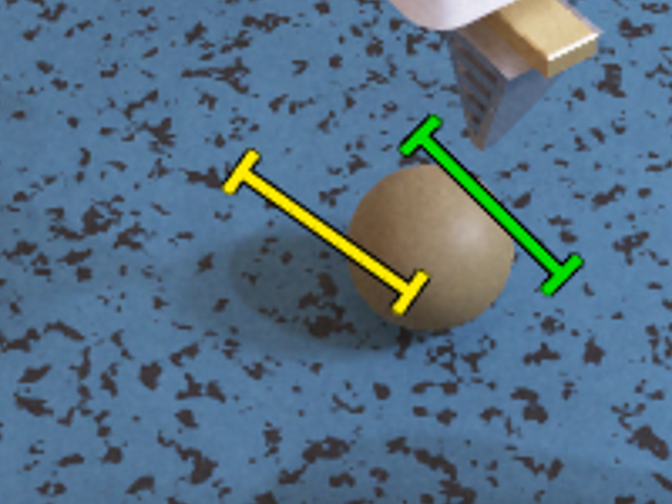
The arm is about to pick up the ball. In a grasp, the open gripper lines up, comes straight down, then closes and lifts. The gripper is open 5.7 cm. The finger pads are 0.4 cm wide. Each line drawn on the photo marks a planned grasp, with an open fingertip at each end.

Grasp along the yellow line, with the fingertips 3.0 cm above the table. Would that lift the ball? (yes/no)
no
